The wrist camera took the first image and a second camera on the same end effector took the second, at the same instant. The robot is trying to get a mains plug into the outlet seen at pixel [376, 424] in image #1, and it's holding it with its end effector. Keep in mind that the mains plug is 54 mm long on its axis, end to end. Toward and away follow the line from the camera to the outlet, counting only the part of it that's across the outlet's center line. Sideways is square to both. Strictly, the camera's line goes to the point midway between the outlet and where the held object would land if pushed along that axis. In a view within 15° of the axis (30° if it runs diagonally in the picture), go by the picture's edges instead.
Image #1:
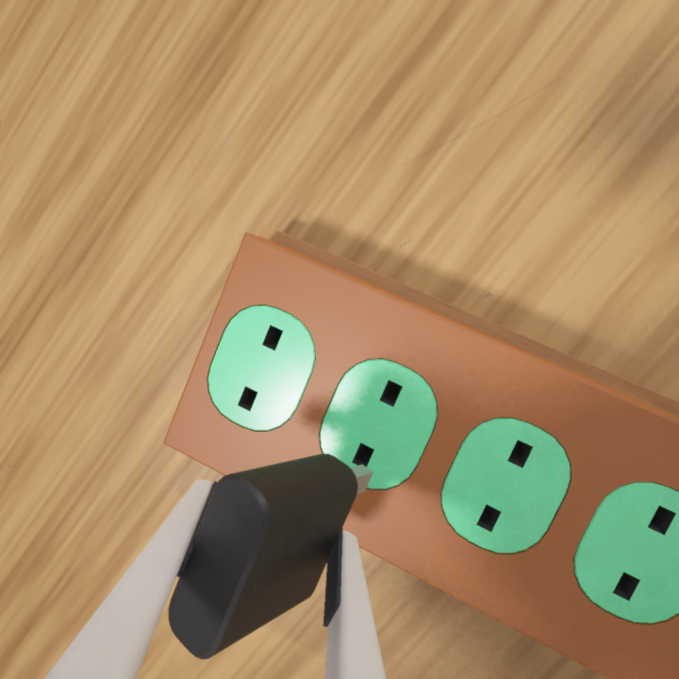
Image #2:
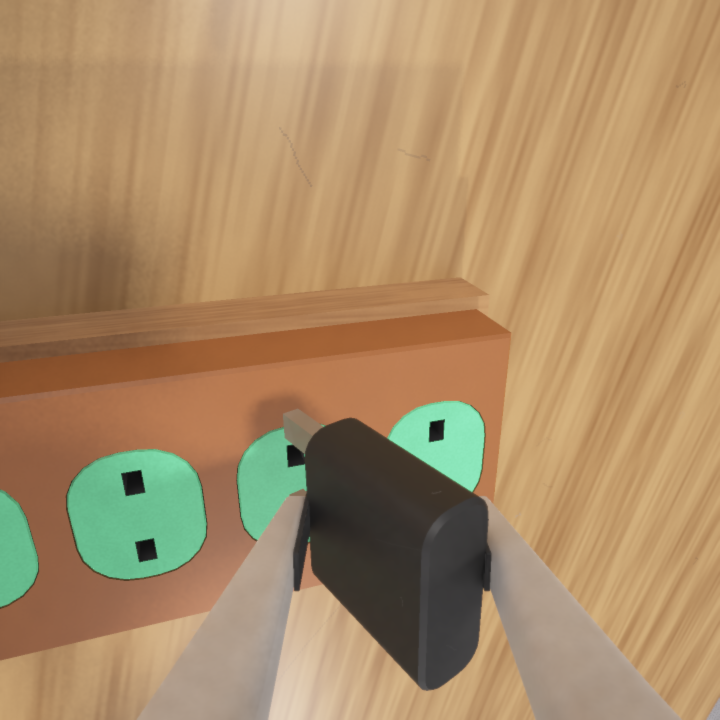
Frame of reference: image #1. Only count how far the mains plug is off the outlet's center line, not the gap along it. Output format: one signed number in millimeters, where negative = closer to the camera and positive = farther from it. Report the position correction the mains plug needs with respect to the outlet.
-20.6

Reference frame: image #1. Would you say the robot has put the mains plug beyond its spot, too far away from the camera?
Yes

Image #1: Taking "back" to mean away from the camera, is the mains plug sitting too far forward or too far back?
too far back

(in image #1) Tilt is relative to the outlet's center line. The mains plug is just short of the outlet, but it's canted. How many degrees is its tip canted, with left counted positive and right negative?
-20°

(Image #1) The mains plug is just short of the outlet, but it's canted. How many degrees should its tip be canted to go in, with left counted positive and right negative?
+20°

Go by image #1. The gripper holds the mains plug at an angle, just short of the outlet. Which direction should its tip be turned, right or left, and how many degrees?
Left, 20 degrees
